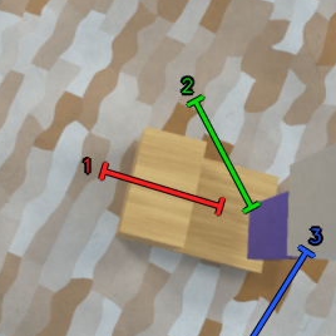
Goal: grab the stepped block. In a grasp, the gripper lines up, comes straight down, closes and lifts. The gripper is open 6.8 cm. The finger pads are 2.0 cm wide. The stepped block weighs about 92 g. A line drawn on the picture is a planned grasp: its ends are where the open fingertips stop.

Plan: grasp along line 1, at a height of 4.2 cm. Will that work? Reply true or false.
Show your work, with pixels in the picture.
Open fingertips: (103, 171) and (220, 206)
Way in: clear.
The fingers overlap it by 1.1 cm from their tips.
Width at the pads: 3.5 cm
Once gripped, the pads press on it head-on.
Weight: about 92 g
Center of mass: (177, 198), 1.3 cm horizontally from the middle of where it's gripped
The pads can hold that.
Answer: true
